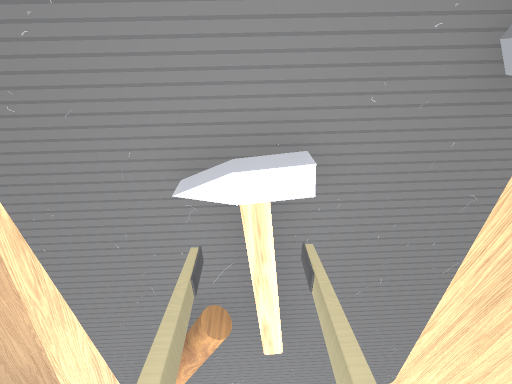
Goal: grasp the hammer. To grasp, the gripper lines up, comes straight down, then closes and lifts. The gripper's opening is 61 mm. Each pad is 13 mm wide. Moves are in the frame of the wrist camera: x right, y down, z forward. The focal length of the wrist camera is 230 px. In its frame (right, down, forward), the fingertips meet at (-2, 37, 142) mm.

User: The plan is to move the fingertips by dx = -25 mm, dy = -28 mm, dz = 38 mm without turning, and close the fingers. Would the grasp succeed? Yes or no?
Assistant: No

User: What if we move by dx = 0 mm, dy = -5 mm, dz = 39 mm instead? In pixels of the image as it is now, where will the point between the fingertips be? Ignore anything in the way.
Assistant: (253, 233)

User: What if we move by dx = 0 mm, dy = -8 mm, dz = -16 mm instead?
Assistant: (251, 244)

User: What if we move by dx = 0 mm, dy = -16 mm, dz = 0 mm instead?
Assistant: (252, 226)

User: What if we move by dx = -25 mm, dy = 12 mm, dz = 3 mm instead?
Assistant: (213, 269)
